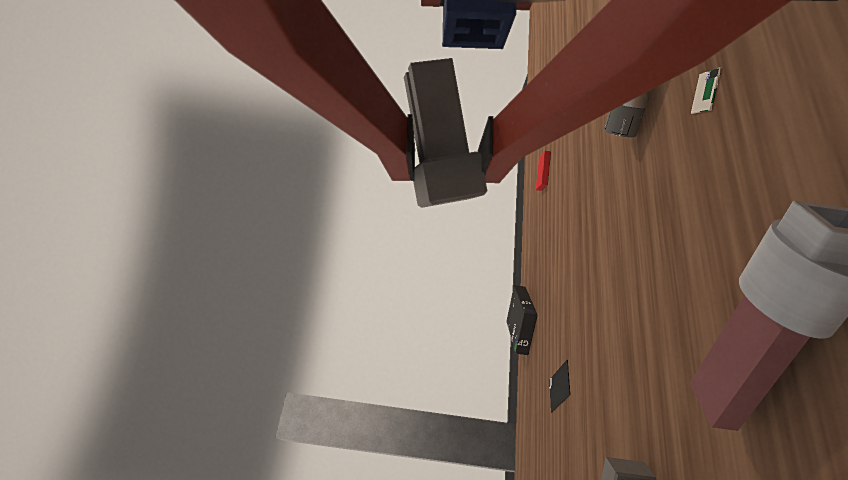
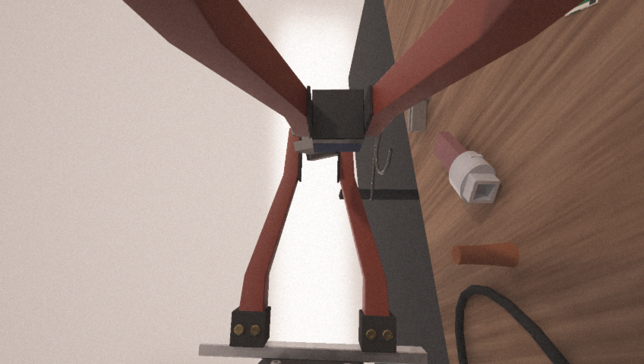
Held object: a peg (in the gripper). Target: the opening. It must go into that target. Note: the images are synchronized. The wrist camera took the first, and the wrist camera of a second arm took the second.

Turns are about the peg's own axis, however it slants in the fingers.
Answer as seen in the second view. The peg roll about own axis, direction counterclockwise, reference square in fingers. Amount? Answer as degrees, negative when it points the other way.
12.7
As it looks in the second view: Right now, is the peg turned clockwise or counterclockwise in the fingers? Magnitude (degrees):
Counterclockwise, 12.7°
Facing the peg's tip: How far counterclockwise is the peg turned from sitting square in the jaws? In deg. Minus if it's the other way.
12.7
